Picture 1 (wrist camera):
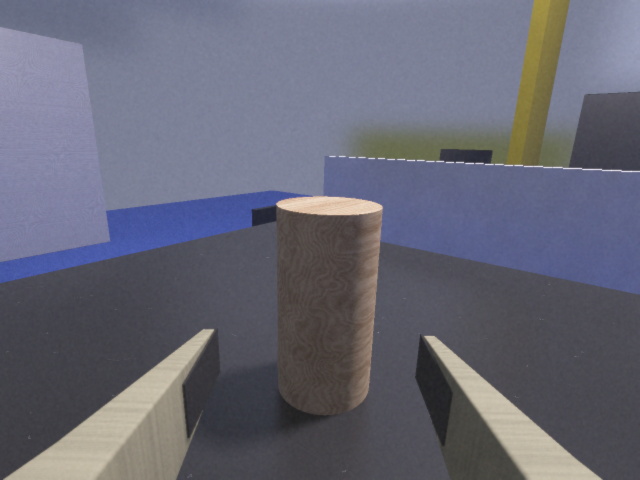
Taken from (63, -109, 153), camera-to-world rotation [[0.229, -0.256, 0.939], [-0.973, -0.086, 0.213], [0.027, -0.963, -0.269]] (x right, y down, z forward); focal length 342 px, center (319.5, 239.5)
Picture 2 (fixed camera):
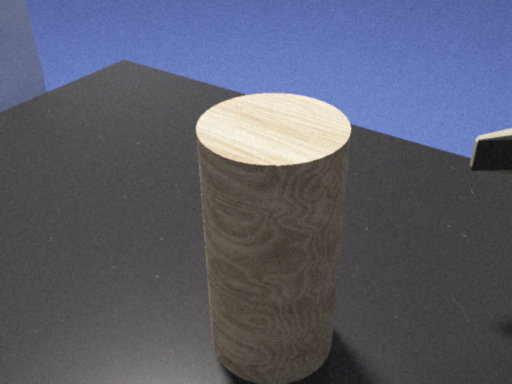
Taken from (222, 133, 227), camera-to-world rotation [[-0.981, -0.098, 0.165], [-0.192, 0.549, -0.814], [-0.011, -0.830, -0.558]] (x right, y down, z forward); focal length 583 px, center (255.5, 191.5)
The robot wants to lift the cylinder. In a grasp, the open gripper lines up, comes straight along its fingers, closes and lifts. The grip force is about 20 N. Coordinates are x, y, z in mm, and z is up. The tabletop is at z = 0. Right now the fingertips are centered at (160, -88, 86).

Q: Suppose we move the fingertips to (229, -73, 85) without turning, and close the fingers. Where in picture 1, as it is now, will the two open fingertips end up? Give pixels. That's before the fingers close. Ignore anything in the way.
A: (259, 276) and (384, 280)

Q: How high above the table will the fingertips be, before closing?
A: 85 mm

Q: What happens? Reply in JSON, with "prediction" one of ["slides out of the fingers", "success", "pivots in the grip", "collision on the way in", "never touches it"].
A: {"prediction": "slides out of the fingers"}

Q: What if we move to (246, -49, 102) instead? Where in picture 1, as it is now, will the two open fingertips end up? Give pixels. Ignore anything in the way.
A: (231, 234) and (344, 237)

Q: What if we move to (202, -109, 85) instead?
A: (311, 307) and (462, 311)

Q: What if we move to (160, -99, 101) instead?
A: (247, 313) and (457, 320)

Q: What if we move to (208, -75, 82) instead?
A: (246, 296) and (384, 300)
